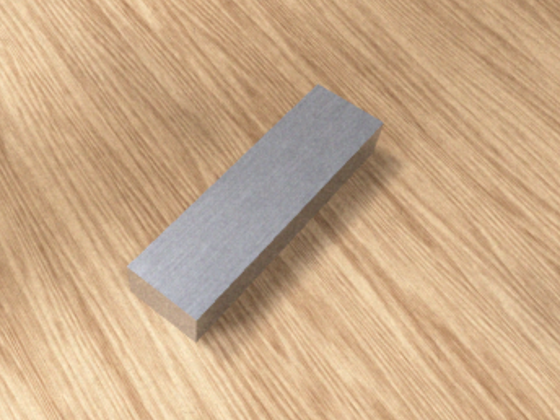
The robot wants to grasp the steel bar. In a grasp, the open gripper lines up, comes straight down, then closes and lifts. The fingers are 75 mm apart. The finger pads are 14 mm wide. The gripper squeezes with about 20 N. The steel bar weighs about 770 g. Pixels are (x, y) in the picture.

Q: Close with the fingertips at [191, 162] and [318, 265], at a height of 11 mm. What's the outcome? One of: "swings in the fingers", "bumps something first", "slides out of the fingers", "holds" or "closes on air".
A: holds
